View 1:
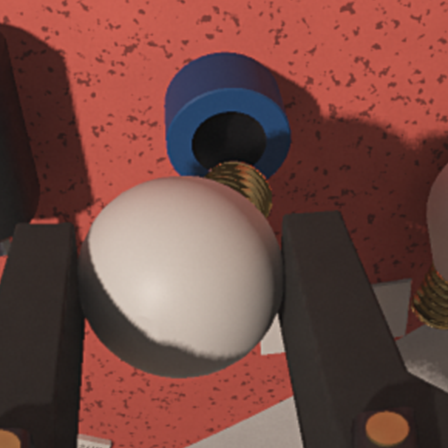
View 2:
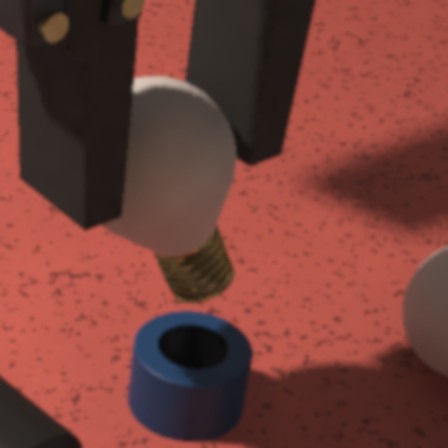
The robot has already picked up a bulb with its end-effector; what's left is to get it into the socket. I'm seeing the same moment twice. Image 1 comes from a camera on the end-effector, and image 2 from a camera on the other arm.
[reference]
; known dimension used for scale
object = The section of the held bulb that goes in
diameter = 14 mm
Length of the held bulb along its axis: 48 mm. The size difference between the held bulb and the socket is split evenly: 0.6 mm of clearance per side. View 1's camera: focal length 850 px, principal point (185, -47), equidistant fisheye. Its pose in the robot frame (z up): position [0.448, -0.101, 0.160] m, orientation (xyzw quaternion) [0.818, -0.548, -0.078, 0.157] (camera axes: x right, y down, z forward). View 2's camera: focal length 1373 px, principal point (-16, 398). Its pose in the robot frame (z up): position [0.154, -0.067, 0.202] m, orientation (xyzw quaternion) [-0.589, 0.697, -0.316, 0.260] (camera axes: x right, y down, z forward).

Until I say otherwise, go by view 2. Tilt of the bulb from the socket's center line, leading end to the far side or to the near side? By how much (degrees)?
far side, 7 degrees
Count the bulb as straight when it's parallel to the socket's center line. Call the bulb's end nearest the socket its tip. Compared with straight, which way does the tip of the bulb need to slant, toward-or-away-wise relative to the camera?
Toward the camera
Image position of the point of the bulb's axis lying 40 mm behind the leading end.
(139, 128)
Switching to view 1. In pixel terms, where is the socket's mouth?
(229, 143)
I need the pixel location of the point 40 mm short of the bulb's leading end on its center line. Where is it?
(162, 302)
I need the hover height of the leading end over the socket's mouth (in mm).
17 mm
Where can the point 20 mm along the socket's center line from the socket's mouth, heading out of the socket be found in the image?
(239, 202)
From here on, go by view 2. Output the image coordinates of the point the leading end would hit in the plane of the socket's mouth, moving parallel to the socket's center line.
(193, 347)
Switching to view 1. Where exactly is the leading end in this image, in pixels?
(237, 194)
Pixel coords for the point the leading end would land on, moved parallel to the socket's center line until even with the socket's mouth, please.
(228, 144)
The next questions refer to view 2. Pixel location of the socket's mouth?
(193, 346)
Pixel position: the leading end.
(202, 282)
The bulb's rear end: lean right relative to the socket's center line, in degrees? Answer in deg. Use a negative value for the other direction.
-23
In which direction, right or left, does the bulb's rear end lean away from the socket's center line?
left
